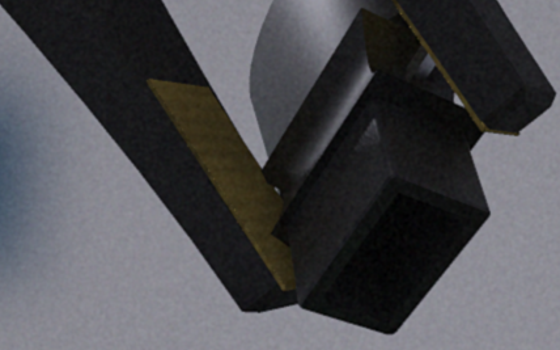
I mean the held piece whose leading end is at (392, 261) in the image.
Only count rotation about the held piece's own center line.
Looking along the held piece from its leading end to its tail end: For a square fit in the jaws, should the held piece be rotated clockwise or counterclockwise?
Clockwise

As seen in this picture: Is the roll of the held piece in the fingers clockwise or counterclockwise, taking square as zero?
Counterclockwise
